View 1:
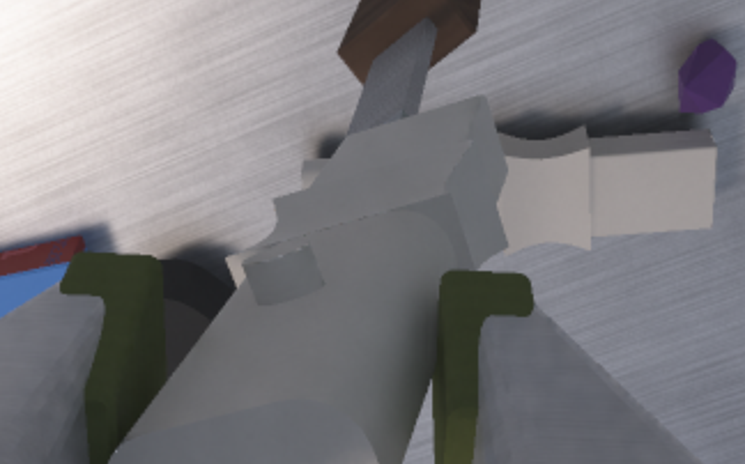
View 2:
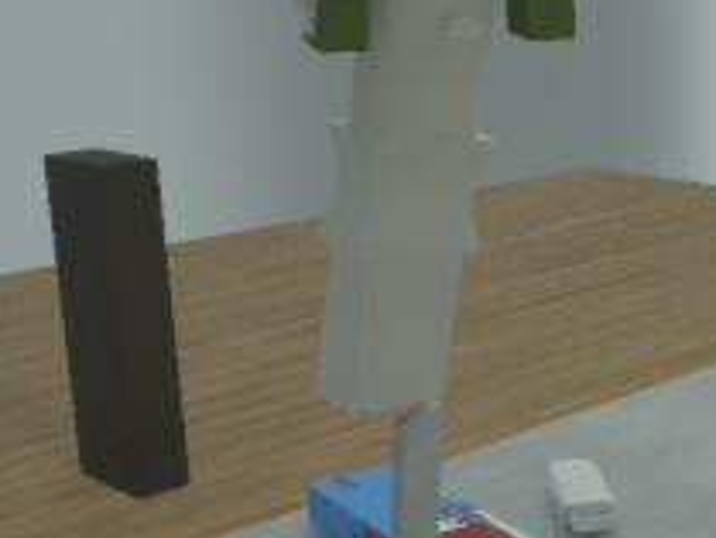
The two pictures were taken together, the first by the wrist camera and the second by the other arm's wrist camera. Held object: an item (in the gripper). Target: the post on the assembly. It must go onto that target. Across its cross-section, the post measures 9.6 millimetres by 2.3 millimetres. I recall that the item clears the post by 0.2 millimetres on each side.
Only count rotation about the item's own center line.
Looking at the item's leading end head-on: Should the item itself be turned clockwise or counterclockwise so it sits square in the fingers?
counterclockwise
